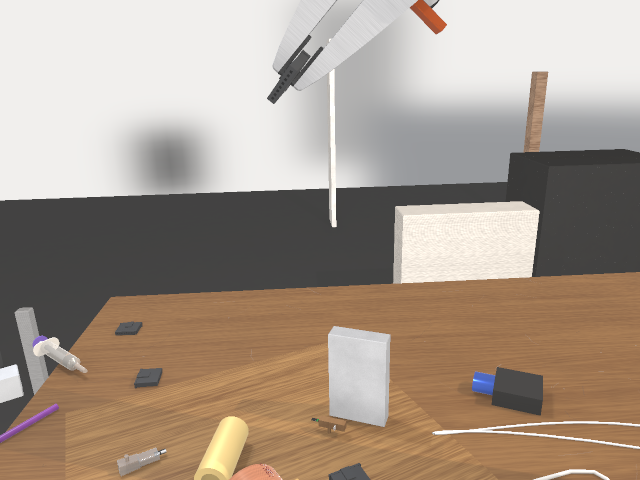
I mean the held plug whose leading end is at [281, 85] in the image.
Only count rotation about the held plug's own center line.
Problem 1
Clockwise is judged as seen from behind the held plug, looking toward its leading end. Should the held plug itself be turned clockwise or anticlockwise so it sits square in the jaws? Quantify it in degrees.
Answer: Anticlockwise, 3 degrees

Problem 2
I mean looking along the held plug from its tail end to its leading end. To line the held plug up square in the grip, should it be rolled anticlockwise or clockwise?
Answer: Anticlockwise

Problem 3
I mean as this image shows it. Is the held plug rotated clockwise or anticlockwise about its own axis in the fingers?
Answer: Anticlockwise
